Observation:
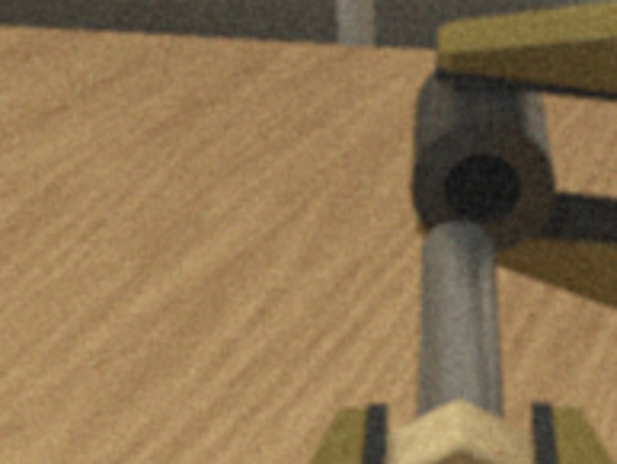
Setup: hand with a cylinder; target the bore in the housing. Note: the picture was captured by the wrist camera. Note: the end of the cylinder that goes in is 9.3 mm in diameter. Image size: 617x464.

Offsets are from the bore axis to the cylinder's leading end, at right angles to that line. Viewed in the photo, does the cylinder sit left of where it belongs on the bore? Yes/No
Yes

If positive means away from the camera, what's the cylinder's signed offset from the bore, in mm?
+4.9 mm

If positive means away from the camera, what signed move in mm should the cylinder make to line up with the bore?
-4.9 mm

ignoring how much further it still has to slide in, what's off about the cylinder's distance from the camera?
it's too far
